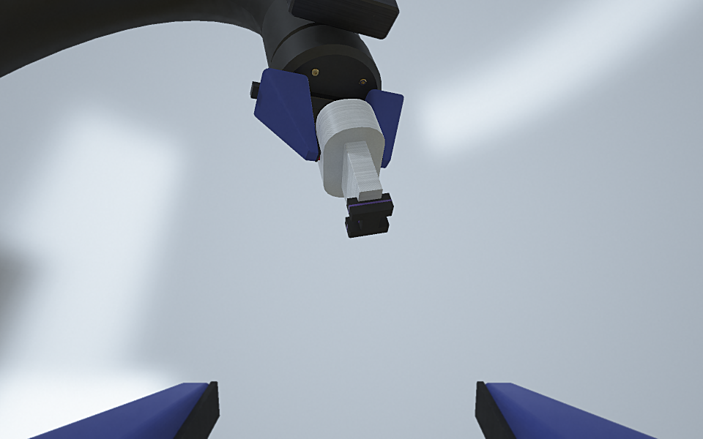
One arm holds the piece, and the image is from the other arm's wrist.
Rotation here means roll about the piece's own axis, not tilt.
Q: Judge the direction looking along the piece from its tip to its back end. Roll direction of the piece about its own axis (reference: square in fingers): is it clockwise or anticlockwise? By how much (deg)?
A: 18 degrees anticlockwise

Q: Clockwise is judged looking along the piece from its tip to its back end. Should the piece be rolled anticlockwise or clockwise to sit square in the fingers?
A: clockwise

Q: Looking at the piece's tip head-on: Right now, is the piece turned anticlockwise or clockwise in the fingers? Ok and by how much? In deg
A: 18 degrees anticlockwise

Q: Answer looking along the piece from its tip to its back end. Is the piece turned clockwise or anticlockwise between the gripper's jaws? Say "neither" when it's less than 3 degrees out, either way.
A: anticlockwise
